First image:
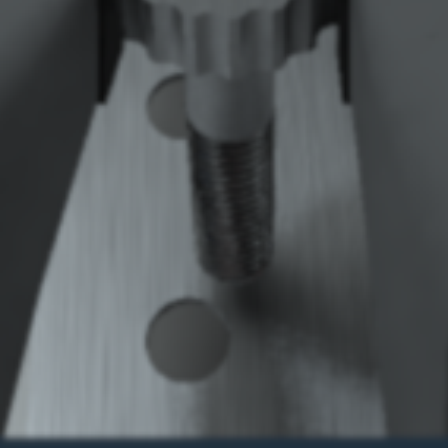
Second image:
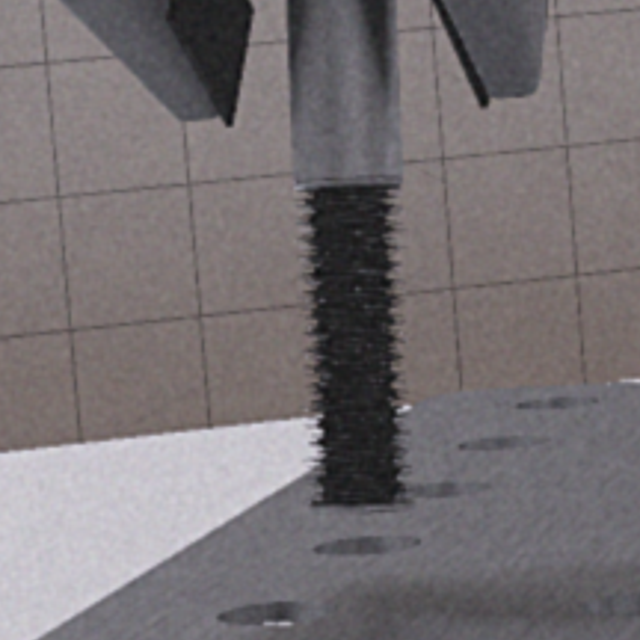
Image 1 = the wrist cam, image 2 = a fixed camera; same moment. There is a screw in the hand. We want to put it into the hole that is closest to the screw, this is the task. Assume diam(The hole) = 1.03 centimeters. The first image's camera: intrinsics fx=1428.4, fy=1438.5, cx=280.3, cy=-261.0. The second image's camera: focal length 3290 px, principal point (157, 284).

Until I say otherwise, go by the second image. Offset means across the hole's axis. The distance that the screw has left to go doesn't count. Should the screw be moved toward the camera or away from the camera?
toward the camera

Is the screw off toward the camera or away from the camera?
away from the camera

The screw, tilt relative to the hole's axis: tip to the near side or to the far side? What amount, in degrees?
Near side, 6°

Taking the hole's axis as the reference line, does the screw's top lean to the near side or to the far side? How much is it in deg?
Far side, 6°

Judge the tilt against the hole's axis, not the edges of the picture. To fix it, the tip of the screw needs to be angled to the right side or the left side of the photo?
It needs to be angled to the right side.

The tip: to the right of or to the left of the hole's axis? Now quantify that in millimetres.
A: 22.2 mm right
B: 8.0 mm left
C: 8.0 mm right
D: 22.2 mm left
C

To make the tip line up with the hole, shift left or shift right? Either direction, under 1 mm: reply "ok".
Left
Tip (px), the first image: (234, 249)
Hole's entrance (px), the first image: (187, 339)
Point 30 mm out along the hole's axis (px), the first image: (174, 227)
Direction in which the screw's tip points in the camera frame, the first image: [0.00, 0.78, 0.63]
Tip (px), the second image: (361, 511)
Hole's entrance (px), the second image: (276, 612)
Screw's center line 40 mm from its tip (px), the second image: (343, 52)
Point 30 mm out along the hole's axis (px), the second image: (246, 264)
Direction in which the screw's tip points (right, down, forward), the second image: [0.04, 1.00, -0.03]
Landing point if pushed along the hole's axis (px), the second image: (367, 593)
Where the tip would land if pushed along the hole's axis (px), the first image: (235, 274)

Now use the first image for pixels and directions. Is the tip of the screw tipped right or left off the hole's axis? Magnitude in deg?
Left, 1°
